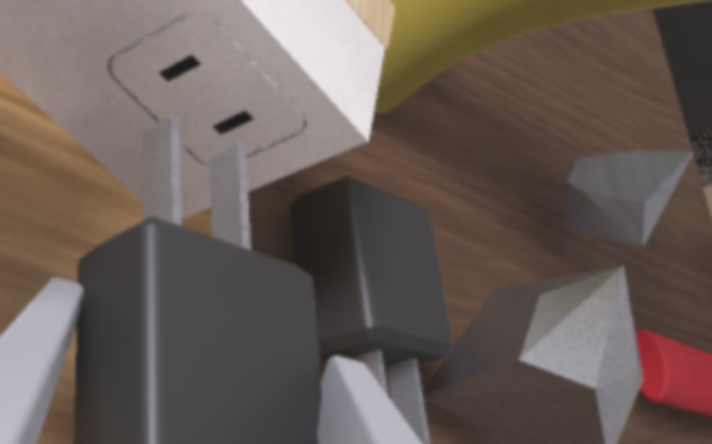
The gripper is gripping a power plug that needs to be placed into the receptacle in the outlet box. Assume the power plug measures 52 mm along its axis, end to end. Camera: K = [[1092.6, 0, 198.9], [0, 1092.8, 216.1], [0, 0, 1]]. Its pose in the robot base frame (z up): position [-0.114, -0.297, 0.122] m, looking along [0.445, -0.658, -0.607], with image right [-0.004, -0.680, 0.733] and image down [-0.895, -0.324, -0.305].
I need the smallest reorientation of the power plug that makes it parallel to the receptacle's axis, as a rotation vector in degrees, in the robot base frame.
[0, 0, -21]
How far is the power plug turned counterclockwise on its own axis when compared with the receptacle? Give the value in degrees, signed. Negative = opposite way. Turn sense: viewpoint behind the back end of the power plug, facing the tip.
6
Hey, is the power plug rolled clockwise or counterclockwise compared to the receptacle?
Counterclockwise
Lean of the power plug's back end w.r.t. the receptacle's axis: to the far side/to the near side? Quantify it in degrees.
12 degrees to the far side
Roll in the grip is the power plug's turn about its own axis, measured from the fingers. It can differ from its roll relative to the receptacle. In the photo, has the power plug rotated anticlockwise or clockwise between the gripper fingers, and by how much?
It has rotated 31° clockwise between the fingers.
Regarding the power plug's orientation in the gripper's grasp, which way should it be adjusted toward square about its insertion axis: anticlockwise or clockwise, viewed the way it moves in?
Anticlockwise
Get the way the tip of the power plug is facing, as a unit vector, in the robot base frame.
[1.00, 0.02, -0.01]
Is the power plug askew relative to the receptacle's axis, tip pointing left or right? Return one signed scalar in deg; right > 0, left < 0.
-17
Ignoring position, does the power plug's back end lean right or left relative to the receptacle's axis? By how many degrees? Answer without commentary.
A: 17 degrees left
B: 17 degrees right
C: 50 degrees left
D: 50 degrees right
B
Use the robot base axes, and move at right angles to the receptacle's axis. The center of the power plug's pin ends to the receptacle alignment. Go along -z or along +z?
-z
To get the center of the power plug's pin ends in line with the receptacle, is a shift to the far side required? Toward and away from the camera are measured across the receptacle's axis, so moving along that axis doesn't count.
Yes
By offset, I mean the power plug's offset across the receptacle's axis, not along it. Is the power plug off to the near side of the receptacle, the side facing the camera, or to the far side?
near
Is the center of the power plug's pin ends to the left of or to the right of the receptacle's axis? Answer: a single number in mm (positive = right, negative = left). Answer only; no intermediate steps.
0.2
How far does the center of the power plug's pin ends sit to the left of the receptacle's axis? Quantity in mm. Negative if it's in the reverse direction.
-0.2
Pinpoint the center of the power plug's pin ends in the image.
[194, 137]
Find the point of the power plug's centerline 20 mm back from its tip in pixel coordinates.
[198, 264]
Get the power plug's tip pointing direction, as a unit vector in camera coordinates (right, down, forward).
[-0.03, -0.90, 0.43]
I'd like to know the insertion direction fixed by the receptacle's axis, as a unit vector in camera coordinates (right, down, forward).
[0.22, -0.74, 0.64]
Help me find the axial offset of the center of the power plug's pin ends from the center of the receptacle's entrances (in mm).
10.9
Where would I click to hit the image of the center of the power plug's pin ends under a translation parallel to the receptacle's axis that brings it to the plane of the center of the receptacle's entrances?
[210, 87]
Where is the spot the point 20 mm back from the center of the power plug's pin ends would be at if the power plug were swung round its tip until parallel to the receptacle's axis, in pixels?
[161, 241]
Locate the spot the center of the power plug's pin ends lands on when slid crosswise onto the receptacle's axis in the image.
[190, 145]
